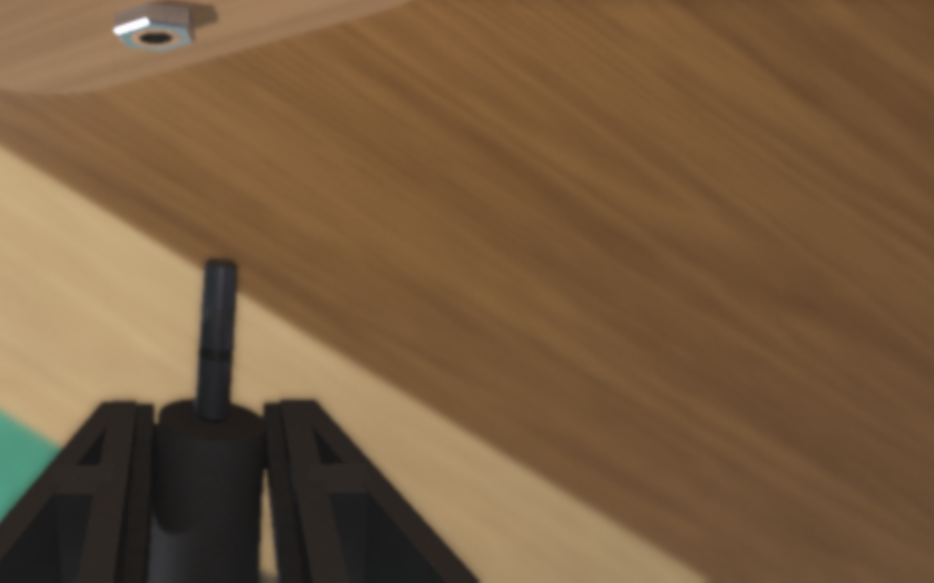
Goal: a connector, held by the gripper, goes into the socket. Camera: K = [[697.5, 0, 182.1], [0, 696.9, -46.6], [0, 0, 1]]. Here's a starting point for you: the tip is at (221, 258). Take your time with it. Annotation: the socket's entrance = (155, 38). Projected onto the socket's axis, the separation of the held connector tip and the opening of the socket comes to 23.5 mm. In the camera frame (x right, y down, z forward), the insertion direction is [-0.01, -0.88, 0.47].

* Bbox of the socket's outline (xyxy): [138, 31, 172, 44]
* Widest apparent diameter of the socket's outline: 34 px
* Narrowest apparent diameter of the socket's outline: 12 px
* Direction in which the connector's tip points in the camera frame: [0.08, -0.97, 0.25]
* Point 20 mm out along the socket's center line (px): (153, 222)
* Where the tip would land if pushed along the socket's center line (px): (214, 37)
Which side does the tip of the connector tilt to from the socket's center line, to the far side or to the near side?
Near side
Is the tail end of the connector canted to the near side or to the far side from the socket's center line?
Far side
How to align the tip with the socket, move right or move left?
Left
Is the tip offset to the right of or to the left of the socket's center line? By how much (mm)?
6.8 mm right
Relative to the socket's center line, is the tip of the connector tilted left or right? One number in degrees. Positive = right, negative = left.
5
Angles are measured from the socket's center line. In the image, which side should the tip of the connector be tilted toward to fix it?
Left
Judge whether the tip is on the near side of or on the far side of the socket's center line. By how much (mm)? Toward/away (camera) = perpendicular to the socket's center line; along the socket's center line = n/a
0.2 mm to the near side
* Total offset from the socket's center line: 6.8 mm
